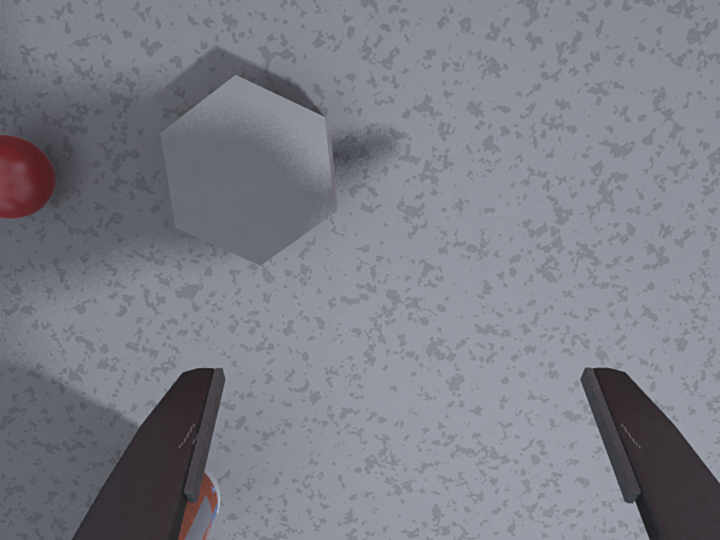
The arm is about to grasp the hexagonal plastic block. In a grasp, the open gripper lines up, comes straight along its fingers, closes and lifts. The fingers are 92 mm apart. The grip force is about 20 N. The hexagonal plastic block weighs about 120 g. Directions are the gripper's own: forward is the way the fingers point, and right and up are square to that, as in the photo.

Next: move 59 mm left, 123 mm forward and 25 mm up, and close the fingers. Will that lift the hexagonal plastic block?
No

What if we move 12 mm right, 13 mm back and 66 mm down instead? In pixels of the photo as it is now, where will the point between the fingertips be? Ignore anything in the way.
[432, 535]

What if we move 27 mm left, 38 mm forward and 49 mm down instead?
[319, 373]
